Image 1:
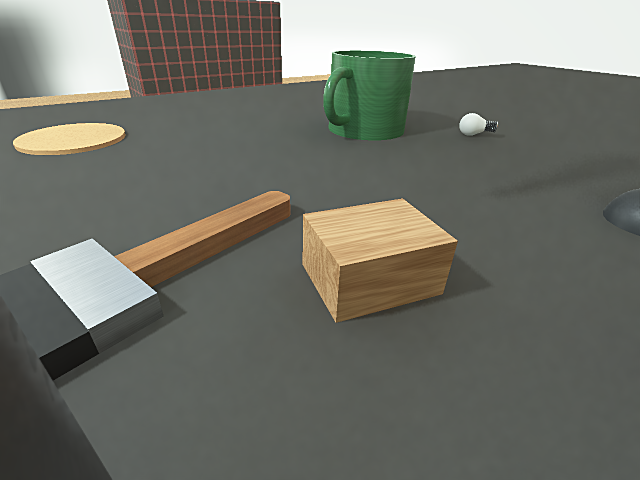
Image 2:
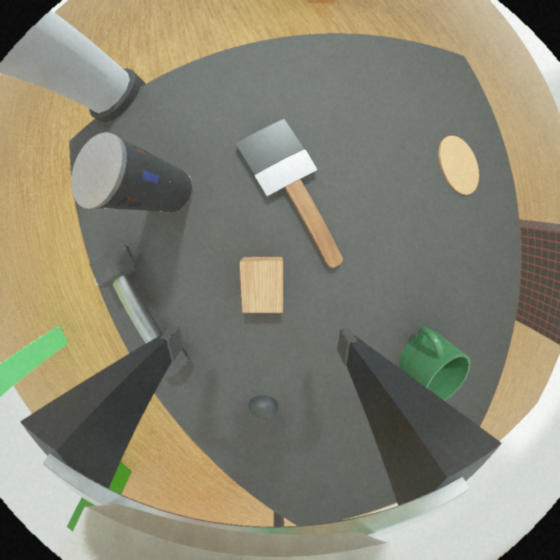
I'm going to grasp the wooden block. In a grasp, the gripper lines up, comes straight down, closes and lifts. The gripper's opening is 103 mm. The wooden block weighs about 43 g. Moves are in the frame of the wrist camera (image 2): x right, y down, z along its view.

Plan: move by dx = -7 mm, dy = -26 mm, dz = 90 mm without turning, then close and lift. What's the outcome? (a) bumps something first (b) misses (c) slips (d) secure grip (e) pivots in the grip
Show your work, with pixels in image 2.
Open fingertips: [210, 291] and [309, 292]
Their height above the table: 33 mm
Way in: clear.
Between the pads: nothing. They close 3 mm short of it.
Answer: b
